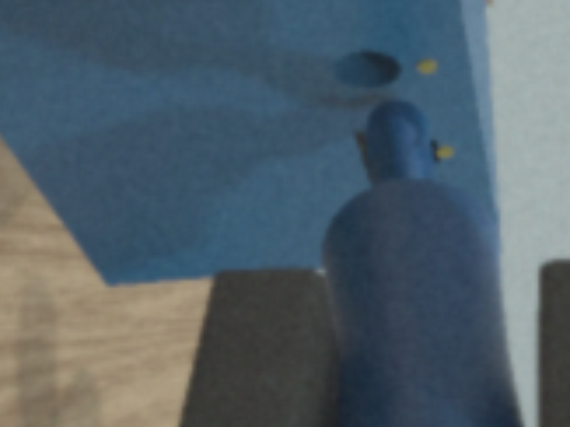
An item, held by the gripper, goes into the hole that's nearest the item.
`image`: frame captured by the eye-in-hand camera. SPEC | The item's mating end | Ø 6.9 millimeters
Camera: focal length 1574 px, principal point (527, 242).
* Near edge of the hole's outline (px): (366, 51)
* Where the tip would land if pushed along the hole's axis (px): (395, 97)
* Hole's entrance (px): (367, 70)
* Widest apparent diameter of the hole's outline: 68 px
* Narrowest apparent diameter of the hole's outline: 37 px
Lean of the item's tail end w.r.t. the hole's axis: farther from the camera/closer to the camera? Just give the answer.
Closer
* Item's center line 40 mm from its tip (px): (421, 350)
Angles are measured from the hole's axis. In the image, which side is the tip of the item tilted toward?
Left
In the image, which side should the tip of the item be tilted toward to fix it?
Right
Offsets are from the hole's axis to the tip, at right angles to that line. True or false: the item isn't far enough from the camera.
False
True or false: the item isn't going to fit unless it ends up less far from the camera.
True
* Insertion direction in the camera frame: [-0.07, -0.89, 0.44]
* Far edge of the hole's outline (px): (368, 88)
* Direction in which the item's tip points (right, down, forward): [-0.12, -0.57, 0.81]
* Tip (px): (396, 123)
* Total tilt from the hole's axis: 29°
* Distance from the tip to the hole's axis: 6.4 mm
